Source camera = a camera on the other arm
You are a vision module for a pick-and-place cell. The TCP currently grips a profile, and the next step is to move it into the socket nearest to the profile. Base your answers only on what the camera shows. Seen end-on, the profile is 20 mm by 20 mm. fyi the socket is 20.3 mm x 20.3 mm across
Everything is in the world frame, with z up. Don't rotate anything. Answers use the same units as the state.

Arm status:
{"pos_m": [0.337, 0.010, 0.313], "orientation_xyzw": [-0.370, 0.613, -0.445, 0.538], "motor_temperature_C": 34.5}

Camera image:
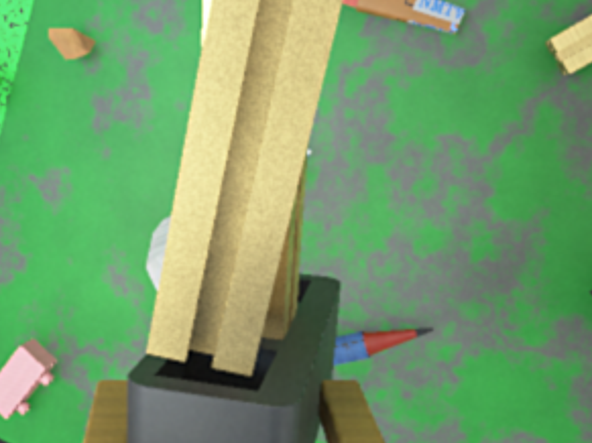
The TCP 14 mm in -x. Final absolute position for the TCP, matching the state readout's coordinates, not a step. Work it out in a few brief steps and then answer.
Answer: Now at [0.337, 0.010, 0.313]
Move by [-0.014, 0.000, 0.000]
x: 0.337 - 0.014 = 0.323
y: 0.010 + 0.000 = 0.010
z: 0.313 + 0.000 = 0.313
=> [0.323, 0.010, 0.313]
